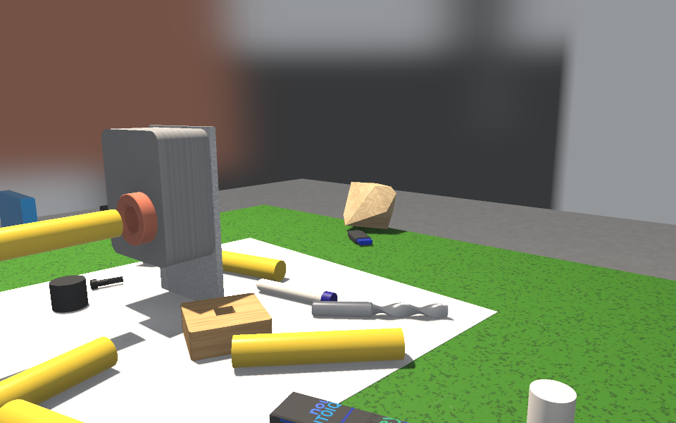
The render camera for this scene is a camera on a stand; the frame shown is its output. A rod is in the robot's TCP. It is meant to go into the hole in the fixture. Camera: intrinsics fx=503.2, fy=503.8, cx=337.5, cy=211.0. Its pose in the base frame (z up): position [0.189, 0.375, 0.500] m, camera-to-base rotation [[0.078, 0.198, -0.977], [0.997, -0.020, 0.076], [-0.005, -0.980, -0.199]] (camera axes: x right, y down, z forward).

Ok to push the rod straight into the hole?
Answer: Yes. It's lined up and straight, so guide it straight in.
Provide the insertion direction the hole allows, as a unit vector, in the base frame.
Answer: [-0.73, 0.68, 0.00]
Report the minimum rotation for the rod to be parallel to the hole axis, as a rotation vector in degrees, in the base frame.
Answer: [0, 0, 0]
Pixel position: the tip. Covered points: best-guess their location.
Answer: (115,223)
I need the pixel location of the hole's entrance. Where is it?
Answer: (129,220)
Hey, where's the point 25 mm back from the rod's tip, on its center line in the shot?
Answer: (73,230)
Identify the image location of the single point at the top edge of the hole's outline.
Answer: (126,206)
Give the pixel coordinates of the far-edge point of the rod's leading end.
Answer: (109,224)
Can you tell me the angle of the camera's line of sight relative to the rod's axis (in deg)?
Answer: 63.7 deg
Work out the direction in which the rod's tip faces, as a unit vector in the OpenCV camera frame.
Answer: [0.62, -0.16, 0.76]
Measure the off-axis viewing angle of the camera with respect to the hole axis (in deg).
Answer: 62.3 deg
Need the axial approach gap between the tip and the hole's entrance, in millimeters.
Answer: 9.1 mm
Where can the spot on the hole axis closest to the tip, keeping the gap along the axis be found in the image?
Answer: (115,222)
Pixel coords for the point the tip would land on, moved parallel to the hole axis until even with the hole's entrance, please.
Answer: (129,220)
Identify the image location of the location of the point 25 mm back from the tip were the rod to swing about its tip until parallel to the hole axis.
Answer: (73,230)
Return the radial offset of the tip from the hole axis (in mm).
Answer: 0.2 mm
